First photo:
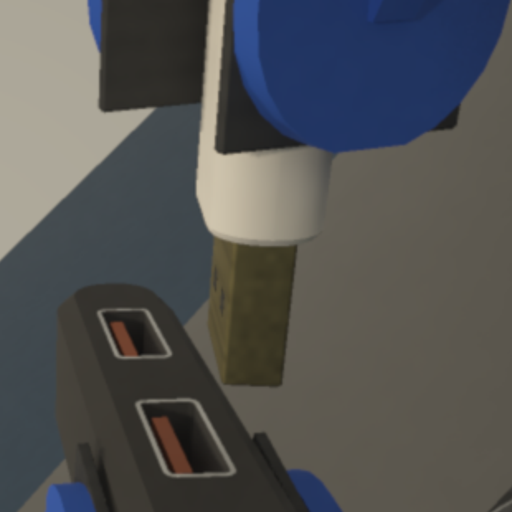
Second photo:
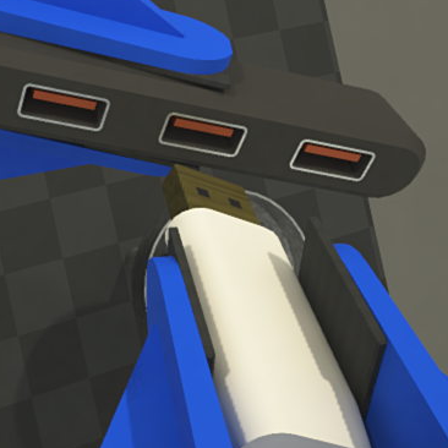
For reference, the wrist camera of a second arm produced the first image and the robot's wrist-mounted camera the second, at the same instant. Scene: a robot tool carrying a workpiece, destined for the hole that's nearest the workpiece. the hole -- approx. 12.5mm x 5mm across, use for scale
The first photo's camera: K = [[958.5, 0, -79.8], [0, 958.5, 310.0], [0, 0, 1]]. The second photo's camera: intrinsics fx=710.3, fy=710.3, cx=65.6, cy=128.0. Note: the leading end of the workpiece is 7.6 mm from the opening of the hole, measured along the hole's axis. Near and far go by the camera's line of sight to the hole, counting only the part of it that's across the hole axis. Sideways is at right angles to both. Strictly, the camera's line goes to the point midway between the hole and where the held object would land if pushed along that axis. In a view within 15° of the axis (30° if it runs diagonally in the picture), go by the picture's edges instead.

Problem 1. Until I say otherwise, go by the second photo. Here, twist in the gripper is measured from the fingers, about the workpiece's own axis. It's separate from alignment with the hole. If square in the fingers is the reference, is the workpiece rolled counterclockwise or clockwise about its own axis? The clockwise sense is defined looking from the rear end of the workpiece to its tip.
Clockwise
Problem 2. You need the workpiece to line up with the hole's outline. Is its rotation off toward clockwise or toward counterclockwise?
It's off toward clockwise.
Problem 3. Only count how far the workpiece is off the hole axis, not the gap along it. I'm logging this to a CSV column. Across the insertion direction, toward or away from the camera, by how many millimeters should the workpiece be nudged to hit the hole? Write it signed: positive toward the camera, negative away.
3.2
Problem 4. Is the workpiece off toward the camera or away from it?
away
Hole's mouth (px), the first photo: [182, 435]
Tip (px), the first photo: [241, 355]
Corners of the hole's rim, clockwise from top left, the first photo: [138, 402], [193, 401], [232, 473], [169, 475]
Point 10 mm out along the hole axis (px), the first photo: [189, 328]
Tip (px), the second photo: [202, 185]
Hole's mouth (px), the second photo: [202, 135]
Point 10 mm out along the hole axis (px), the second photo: [218, 172]
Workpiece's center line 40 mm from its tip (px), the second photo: [289, 419]
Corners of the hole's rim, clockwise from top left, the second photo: [170, 114], [245, 129], [234, 155], [160, 141]
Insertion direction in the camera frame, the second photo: [-0.06, -0.53, 0.85]
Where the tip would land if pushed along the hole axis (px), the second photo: [191, 157]
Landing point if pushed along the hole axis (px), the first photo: [234, 435]
